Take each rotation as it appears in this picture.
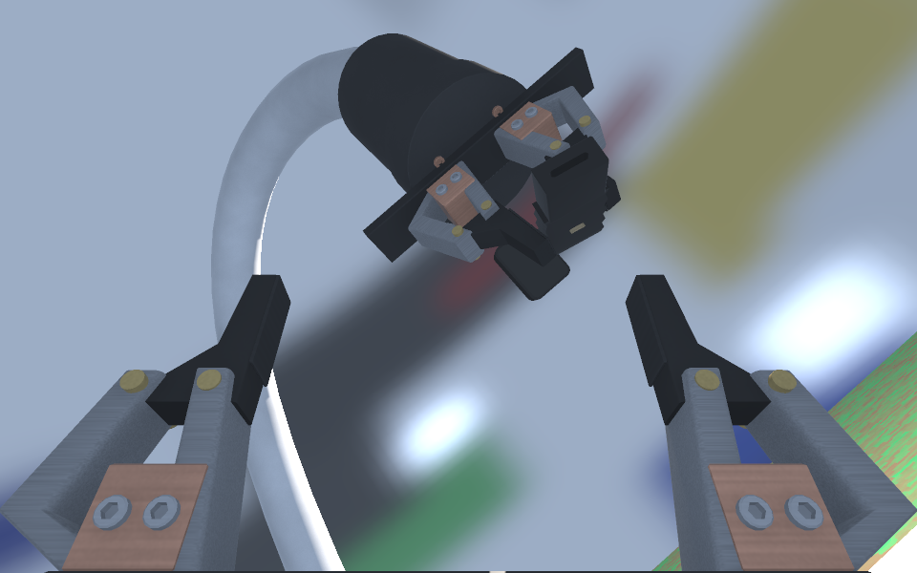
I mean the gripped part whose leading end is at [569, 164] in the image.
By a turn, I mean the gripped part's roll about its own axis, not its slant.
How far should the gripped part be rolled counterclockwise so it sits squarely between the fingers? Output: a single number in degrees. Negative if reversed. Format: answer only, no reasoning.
13
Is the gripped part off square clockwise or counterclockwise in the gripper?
clockwise
